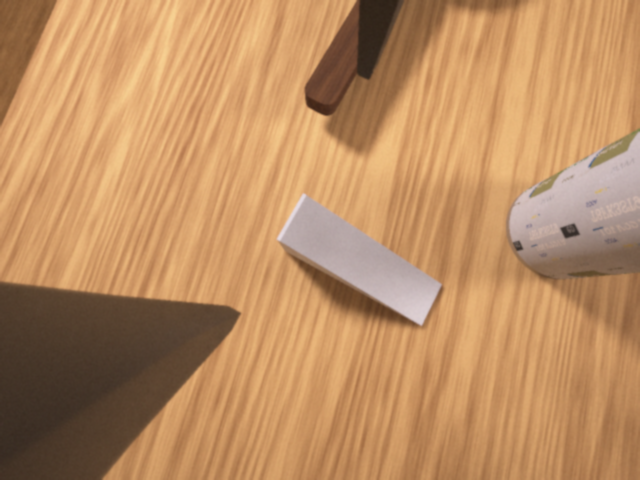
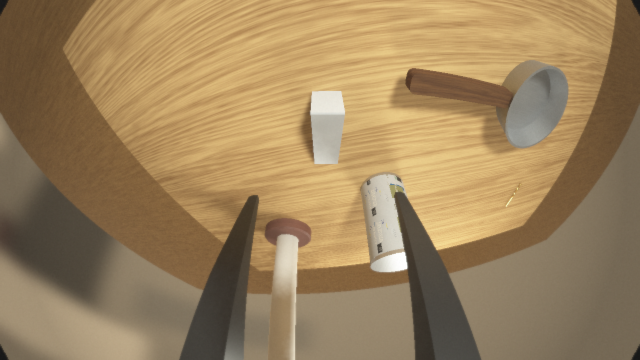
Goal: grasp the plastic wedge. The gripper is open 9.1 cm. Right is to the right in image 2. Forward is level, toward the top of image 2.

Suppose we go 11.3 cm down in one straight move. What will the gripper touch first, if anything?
Nothing
